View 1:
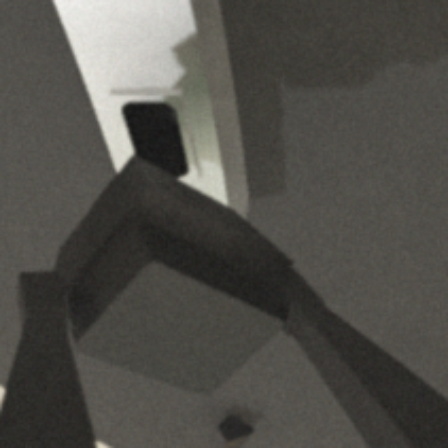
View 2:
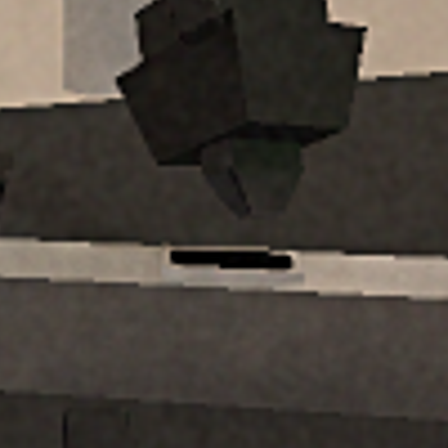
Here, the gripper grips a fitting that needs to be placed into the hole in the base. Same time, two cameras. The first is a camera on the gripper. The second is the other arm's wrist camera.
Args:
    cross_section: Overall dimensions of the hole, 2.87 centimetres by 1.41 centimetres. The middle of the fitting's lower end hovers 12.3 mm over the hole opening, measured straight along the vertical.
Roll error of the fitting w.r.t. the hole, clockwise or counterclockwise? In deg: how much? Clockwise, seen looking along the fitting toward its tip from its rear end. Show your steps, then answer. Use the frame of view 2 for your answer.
Across its tip, its midline runs from x=253, y=218 to x=267, y=213
Matched to the hole, that would run from x=259, y=218 to x=261, y=214
So it's rolled about 42° counterclockwise
Answer: 42 deg counterclockwise

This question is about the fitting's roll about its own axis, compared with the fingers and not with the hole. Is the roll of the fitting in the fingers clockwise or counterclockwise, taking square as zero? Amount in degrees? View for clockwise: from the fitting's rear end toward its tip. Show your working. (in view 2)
Across its tip, its midline runs from x=253, y=218 to x=267, y=213
Square in the fingers, that would run from x=250, y=218 to x=270, y=213
So it's rolled about 28° clockwise
Answer: 28 deg clockwise

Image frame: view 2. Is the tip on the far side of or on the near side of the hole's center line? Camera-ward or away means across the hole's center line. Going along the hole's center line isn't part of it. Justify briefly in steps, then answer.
View 2: tip at x=260, y=216, hole at x=230, y=259
View 1: tip at x=133, y=189, hole at x=156, y=141
Let g be the gap along the axis, d the offset away from view 2's camera, and s the offset to the right in view 2
s ≈ 5.9 mm
In view 2 it looks 10.5 mm out along the axis: 0.96 g + 0.29 d = 10.5
In view 1 it looks -2.6 mm across the axis (right is positive): 0.96 d + 0.27 s = -2.6
Solving: g = 12.3 mm, d = -4.4 mm
Answer: near side

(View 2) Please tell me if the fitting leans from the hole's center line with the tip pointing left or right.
right

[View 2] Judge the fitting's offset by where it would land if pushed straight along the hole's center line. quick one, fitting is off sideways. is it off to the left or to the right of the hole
to the right

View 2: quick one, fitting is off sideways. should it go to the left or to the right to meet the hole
to the left

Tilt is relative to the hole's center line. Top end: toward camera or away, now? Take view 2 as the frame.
away

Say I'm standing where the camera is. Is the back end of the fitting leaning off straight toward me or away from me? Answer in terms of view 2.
Away
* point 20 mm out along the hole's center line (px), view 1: x=141, y=200
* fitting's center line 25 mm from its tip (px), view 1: x=154, y=250
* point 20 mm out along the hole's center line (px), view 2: x=238, y=178
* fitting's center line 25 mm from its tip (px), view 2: x=245, y=113
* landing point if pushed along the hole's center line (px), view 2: x=255, y=266
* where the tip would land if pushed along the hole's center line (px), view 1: x=143, y=154
